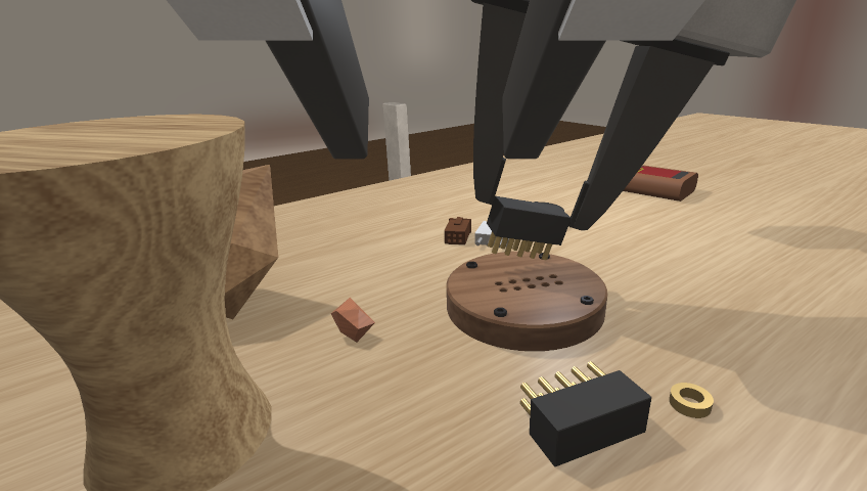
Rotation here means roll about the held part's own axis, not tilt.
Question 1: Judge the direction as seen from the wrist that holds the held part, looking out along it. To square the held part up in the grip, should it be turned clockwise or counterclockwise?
clockwise

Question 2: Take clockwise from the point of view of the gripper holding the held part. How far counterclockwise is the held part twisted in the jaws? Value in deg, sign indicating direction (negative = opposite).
22

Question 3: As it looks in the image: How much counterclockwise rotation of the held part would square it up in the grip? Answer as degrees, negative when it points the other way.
-22

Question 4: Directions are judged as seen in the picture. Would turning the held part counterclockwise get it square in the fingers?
no
